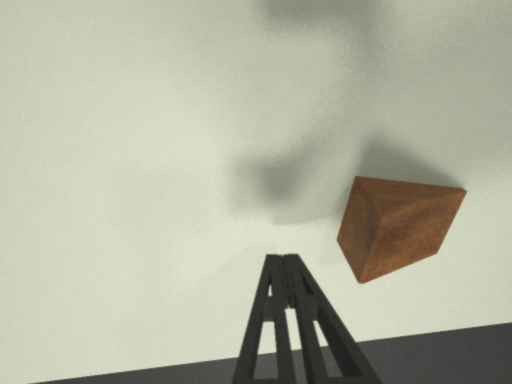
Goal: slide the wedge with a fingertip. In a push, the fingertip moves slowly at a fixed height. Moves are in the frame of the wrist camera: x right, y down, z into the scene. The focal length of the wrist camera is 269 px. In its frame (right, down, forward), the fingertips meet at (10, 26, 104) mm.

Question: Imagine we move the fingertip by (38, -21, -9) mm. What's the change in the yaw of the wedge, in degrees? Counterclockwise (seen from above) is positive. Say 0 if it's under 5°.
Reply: -27
